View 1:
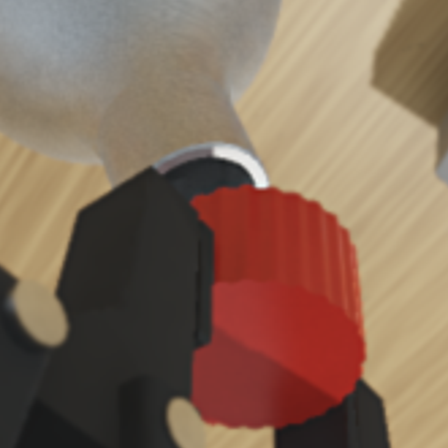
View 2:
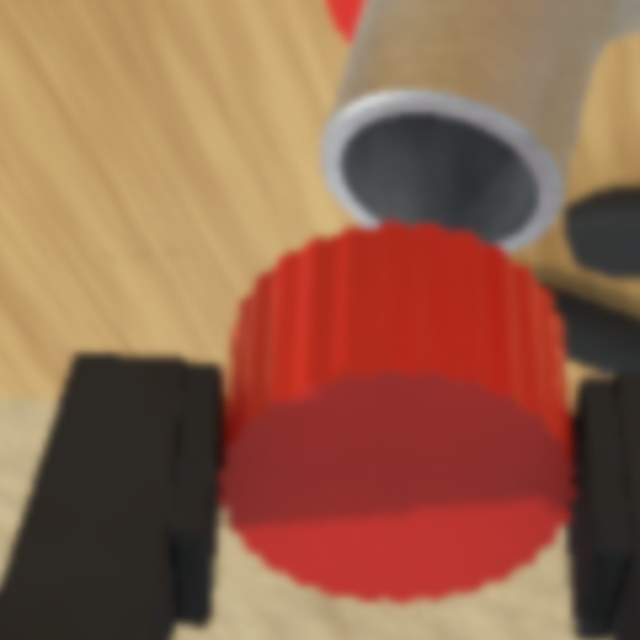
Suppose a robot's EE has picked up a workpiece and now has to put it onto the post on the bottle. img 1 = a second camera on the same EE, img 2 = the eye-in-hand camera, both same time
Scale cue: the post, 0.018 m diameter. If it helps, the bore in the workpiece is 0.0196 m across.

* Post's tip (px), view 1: (198, 207)
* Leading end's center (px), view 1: (251, 268)
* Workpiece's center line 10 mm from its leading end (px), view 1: (251, 336)
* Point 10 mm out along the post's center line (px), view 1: (223, 265)
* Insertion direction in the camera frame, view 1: [-0.30, -0.78, 0.56]
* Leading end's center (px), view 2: (396, 351)
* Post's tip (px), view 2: (438, 183)
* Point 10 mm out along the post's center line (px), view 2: (407, 296)
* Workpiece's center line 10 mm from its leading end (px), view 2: (396, 457)
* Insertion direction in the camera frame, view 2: [0.24, -0.88, 0.41]
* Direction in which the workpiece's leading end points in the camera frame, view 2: [0.01, -0.79, 0.61]
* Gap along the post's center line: 13 mm
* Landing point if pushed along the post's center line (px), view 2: (435, 207)
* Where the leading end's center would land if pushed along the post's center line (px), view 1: (217, 192)

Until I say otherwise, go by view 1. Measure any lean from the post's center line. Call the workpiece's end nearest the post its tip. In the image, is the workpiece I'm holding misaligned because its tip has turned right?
Yes

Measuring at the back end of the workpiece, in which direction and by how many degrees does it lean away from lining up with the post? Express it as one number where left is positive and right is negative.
+17°

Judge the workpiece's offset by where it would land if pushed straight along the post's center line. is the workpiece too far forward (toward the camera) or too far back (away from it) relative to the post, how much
too far forward, 1 mm

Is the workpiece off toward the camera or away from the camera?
toward the camera

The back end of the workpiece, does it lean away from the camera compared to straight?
No

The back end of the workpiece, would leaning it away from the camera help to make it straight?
Yes
